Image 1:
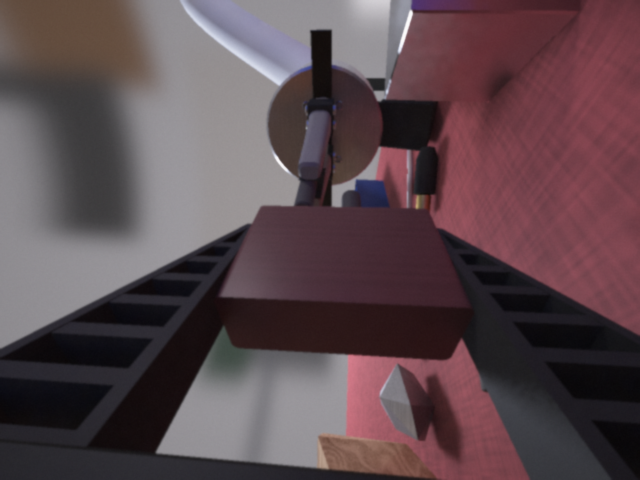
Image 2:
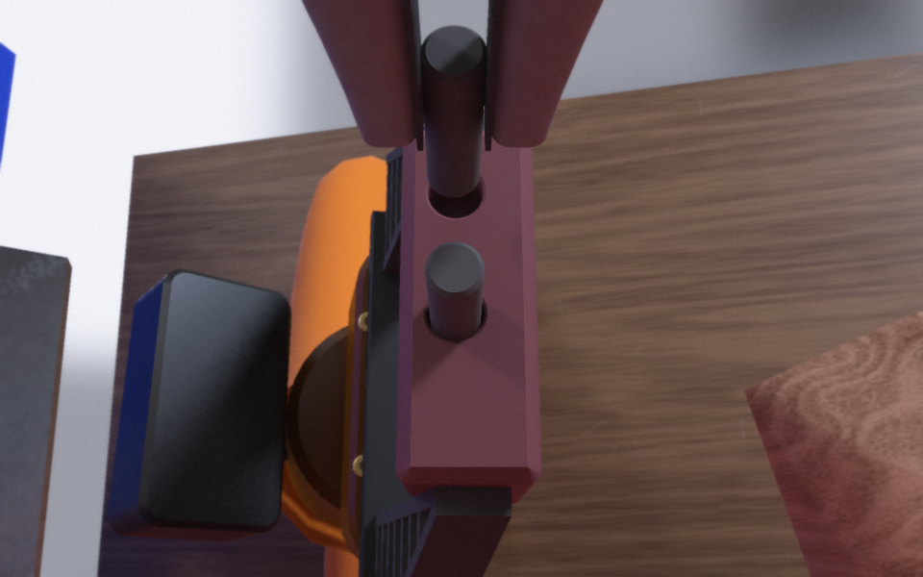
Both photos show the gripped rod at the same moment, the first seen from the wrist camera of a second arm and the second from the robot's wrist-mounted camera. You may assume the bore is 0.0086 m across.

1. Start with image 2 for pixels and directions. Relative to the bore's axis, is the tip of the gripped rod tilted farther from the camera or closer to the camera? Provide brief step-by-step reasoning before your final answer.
Tip at (453, 175)
30 mm back along its center line: (454, 53)
If it were straight, that would be at (451, 59)
The difference has a component of 6.5 px farther from the camera
At about 7.73 px/mm, that's 6.5 / 7.73 = 0.8 mm
Its tail end leans asin(0.8 / 30) = 2° that way, so its tip points closer to the camera
Answer: Closer

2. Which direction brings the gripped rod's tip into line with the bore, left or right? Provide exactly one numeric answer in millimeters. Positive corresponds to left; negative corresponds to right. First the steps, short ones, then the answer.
Tip at (453, 175), bore at (455, 191)
Gap along the axis ≈ 8.4 mm
Pushed straight in, it lands at (453, 199)
Its miss has a component of 1.9 px left
Scale that way ≈ 6.47 px/mm
Offset = 1.9 / 6.47 = 0.3 mm
Answer: -0.3

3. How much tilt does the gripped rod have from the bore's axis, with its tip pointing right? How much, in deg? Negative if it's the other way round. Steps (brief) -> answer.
Tip at (453, 175)
30 mm back along its center line: (454, 53)
If it were straight, that would be at (451, 59)
The difference has a component of 2.3 px right
At about 8.92 px/mm, that's 2.3 / 8.92 = 0.3 mm
Its tail end leans asin(0.3 / 30) = 1° that way, so its tip points left
Answer: -1

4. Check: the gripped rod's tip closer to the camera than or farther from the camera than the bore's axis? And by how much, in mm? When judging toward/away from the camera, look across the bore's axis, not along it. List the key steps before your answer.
Image 2: tip at (453, 175), bore at (455, 191)
Image 1: tip at (302, 210), bore at (296, 223)
Let g be the gap along the axis, d the offset away from image 2's camera, and s the offset to the right in image 2
s ≈ -0.3 mm
In image 2 it looks 2.3 mm out along the axis: 0.41 g + 0.91 d = 2.3
In image 1 it looks 5.3 mm out along the axis: 0.58 g - 0.23 d - 0.78 s = 5.3
Solving: g = 8.3 mm, d = -1.2 mm
Answer: Closer, 1.2 mm
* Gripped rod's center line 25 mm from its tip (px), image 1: (308, 182)
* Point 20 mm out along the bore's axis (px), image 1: (303, 196)
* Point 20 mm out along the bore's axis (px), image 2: (455, 128)
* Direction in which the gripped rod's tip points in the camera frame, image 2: [-0.01, 0.34, 0.94]
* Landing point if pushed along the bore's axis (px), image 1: (299, 223)
